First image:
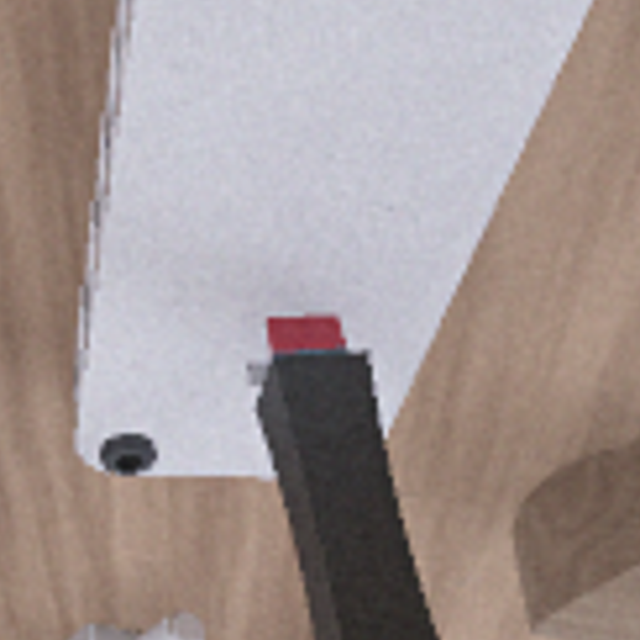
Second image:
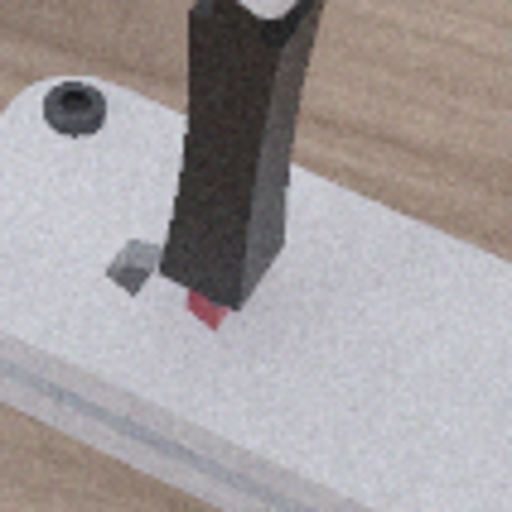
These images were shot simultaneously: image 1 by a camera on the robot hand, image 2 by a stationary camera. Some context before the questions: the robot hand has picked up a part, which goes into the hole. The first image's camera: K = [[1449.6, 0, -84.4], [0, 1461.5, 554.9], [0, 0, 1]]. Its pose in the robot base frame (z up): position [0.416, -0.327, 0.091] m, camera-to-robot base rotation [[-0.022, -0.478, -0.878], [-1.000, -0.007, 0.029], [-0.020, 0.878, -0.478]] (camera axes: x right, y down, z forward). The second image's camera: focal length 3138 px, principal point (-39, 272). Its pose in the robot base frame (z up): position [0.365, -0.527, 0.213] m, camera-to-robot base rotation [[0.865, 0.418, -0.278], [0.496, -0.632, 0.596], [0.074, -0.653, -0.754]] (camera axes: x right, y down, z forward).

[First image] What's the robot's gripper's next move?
Tilt the part's back end 5 degrees left, pivoting on its tip. Shift the part 0.2 cm left and 0.8 cm away from the camera. Then guide it straight in.
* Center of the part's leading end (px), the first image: (297, 327)
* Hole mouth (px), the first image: (278, 374)
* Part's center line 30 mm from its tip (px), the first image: (370, 628)
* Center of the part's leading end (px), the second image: (215, 299)
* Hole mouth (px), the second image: (134, 264)
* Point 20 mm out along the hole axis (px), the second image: (162, 105)
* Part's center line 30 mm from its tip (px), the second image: (248, 76)
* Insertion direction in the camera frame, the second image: [-0.07, 0.65, 0.75]
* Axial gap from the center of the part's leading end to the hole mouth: 0.0 cm
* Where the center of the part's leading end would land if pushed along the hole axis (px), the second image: (214, 302)
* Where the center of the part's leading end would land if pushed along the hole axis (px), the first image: (296, 323)
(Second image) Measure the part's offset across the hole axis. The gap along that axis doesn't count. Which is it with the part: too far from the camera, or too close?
Too close to the camera, 3 mm.
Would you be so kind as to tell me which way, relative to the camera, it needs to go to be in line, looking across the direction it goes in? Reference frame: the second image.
Away from the camera
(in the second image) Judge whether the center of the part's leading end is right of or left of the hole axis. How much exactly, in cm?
Right, 0.7 cm
